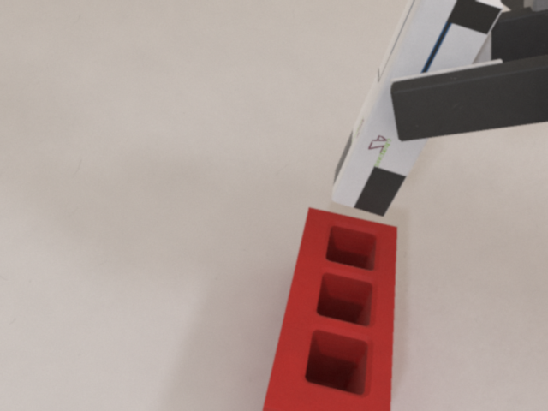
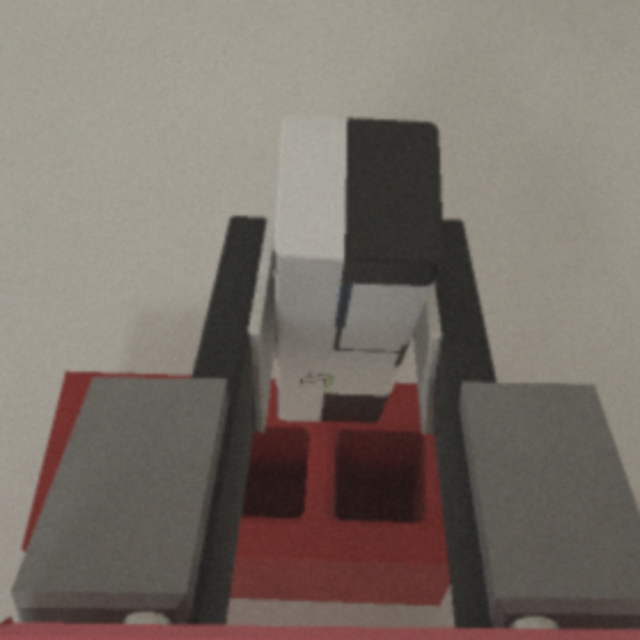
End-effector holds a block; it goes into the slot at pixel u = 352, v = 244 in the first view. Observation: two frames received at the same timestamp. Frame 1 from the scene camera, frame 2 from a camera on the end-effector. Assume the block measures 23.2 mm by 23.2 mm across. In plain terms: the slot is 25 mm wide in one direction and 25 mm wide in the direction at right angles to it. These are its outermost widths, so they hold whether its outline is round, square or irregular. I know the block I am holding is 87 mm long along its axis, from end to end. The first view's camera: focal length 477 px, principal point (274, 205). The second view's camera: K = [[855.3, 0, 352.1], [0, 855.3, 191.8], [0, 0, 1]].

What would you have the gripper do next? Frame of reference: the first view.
Tilt the block's rear end 6.8° left and 4.5° closer to the camera, pivoting on its tip. Shift the block 5 mm right and 14 mm farther from the camera. Then guide it straight in.
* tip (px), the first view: (359, 191)
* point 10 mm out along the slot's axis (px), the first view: (356, 232)
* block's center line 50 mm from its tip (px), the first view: (409, 90)
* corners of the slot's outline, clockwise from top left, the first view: (331, 222), (377, 232), (374, 269), (325, 257)
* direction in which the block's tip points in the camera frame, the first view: [-0.24, 0.70, 0.67]
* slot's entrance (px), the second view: (380, 472)
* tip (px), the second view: (330, 371)
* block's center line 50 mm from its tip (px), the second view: (343, 287)
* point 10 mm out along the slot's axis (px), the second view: (381, 459)
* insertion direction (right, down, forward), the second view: [-0.01, 0.59, 0.80]
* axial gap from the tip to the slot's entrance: 49 mm
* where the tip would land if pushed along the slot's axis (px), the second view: (331, 446)
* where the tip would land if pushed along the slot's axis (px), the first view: (336, 262)

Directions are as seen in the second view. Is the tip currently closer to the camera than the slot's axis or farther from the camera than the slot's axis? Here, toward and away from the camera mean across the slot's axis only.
farther

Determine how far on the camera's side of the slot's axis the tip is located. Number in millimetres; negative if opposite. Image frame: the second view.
-6
